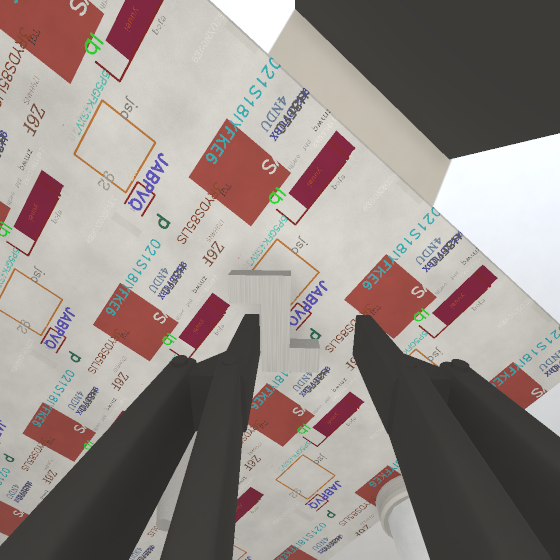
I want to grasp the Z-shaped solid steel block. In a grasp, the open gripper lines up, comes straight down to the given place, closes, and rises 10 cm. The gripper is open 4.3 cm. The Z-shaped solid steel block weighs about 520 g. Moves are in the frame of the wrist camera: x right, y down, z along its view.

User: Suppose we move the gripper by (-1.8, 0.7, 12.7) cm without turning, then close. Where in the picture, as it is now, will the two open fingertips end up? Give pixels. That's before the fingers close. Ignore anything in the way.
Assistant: (250, 314) and (297, 314)

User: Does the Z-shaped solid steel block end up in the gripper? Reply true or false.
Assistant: true

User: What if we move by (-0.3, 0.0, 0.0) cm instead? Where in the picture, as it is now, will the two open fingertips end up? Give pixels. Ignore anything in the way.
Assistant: (253, 333) and (347, 335)

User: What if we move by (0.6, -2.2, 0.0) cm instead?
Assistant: (272, 287) and (366, 288)
